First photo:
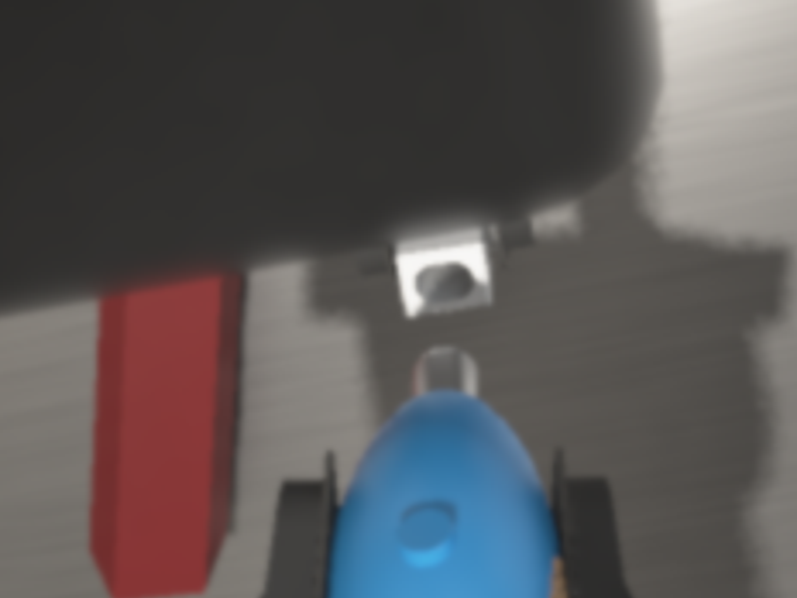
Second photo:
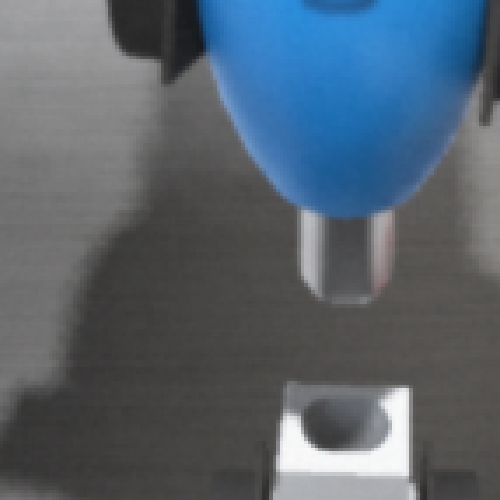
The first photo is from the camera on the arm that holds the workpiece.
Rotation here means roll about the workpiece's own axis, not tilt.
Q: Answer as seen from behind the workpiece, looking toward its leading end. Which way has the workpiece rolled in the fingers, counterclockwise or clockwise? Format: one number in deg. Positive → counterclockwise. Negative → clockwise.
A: 8.6
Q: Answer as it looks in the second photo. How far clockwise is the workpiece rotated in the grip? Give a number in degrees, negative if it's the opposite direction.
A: -8.6
